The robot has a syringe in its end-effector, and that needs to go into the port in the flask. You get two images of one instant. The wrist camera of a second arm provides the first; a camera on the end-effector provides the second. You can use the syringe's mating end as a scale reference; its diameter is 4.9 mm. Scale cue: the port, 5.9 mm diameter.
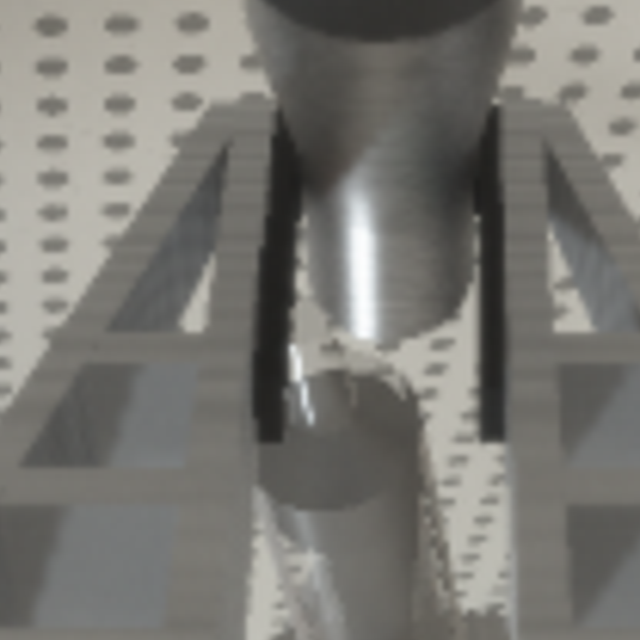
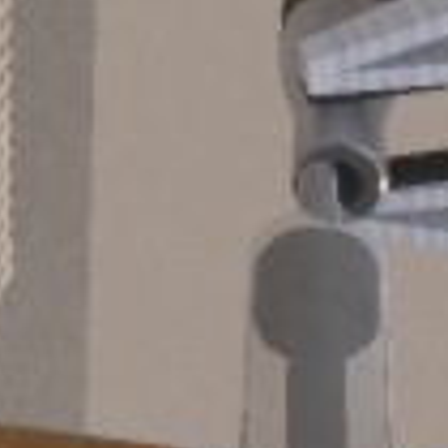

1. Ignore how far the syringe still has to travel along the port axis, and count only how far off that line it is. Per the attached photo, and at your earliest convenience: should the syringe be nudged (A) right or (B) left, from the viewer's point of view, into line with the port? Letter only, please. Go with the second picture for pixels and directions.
A
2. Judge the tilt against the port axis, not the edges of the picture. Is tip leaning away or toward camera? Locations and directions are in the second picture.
toward
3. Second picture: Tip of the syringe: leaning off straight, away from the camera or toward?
Toward
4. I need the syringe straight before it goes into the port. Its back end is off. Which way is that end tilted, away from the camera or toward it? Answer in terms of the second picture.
Away from the camera.
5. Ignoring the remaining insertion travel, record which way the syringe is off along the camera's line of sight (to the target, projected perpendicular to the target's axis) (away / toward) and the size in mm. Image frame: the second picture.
Toward, 6.1 mm
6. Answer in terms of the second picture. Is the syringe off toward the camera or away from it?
toward
